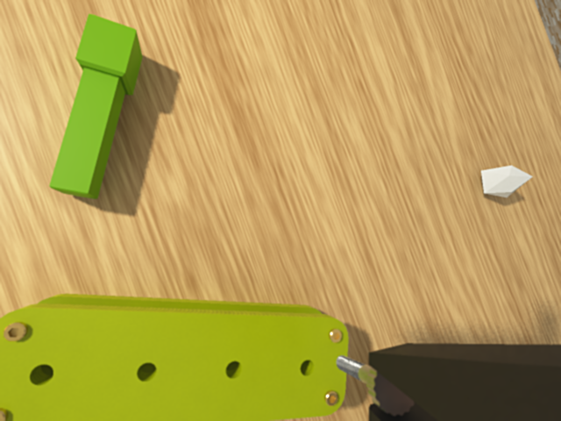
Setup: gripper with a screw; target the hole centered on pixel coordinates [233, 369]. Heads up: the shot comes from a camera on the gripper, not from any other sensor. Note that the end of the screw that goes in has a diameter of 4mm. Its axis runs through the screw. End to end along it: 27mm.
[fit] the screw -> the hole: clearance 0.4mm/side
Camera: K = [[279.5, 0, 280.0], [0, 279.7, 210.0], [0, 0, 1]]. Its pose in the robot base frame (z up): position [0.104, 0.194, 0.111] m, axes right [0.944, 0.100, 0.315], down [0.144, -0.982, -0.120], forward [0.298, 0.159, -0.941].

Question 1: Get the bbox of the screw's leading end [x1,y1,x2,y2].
[335, 355, 348, 370]

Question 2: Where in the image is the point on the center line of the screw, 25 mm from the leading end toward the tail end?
(390,385)

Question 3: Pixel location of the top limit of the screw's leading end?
(341,355)

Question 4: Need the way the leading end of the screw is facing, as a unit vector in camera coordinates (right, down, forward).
[-0.19, 0.32, 0.93]

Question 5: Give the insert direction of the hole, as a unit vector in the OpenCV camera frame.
[-0.32, 0.12, 0.94]

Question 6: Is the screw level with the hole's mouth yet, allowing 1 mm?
no

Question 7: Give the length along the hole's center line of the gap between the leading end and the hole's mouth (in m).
0.012 m

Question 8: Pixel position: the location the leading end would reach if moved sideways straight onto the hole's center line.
(241,389)

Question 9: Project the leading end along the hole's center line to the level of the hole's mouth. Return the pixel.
(323,348)

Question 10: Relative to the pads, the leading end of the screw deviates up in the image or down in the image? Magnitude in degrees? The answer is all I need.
down, 18 degrees

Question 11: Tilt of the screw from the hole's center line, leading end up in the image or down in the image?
down

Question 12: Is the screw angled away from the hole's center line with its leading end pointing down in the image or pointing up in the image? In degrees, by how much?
down, 11 degrees

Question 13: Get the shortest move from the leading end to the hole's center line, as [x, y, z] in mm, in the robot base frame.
[-29.2, -5.8, 0.0]

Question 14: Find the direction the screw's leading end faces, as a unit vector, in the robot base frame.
[0.14, -0.18, -0.97]

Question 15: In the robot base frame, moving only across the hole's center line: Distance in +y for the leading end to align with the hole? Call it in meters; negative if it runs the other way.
-0.006

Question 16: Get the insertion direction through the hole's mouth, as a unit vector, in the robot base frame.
[0.00, 0.00, -1.00]

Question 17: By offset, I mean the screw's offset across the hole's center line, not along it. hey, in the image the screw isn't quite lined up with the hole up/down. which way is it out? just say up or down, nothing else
up

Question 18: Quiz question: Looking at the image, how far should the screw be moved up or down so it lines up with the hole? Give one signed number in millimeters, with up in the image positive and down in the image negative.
-3 mm

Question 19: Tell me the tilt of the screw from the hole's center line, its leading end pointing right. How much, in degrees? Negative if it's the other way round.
7

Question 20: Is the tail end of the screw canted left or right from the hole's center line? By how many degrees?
left, 7 degrees
